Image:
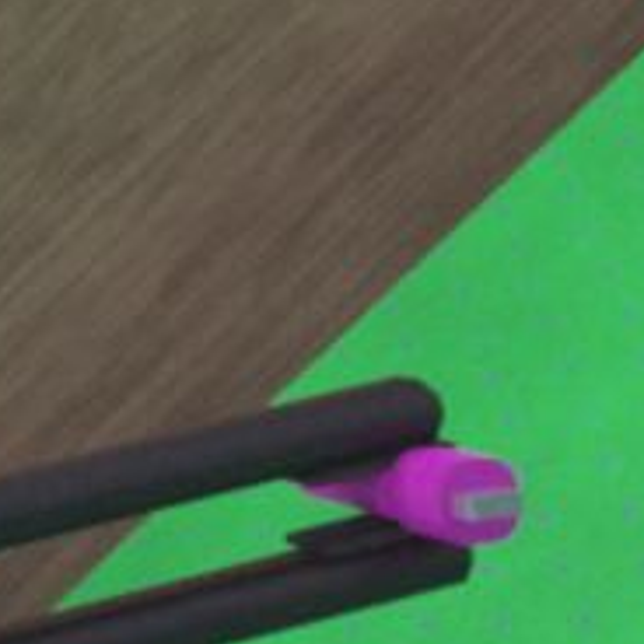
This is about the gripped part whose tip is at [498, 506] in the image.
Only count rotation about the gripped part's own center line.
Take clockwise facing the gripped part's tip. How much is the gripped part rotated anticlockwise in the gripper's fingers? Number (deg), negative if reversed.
-6
